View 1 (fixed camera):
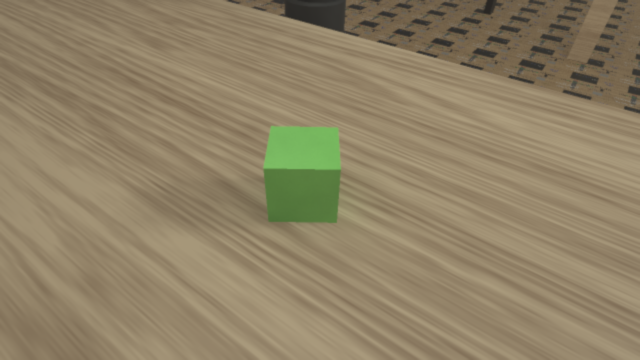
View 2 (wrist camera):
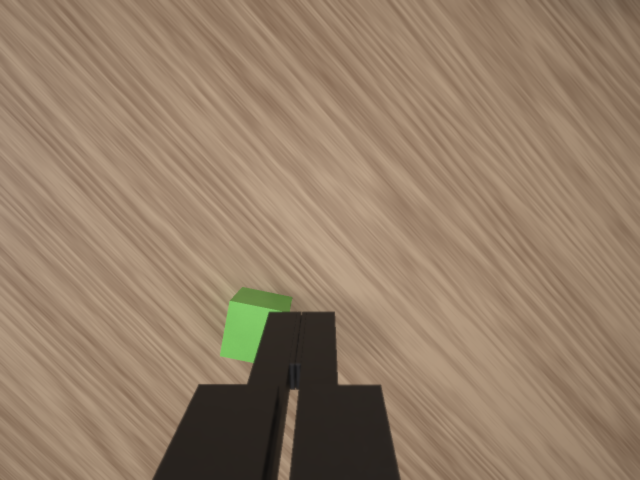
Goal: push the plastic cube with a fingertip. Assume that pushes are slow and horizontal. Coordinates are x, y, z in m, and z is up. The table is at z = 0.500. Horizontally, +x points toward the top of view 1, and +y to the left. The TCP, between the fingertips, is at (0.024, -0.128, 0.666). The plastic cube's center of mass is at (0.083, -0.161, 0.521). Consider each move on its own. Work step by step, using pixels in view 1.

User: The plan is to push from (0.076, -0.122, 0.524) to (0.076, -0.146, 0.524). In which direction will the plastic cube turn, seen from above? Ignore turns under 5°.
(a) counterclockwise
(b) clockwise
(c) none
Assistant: Center of mass: (303, 174)
Path: (238, 178) to (277, 178)
Looking along the push, its line passes 0.007 m right of the center of mass.
Pushing on the right turns it counterclockwise.
Answer: a

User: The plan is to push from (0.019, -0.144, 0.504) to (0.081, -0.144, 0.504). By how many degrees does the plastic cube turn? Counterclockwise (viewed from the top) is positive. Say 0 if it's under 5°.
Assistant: Center of mass: (303, 174)
Path: (268, 275) to (278, 195)
Looking along the push, its line passes 0.017 m left of the center of mass.
Pushing on the left turns it clockwise.
Answer: -25

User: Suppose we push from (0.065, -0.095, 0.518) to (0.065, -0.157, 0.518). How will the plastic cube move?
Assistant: Center of mass: (303, 174)
Path: (192, 195) to (296, 197)
Looking along the push, its line passes 0.018 m right of the center of mass.
Pushing on the right turns it counterclockwise.
Answer: It slides, and turns counterclockwise by about 40° (seen from above).
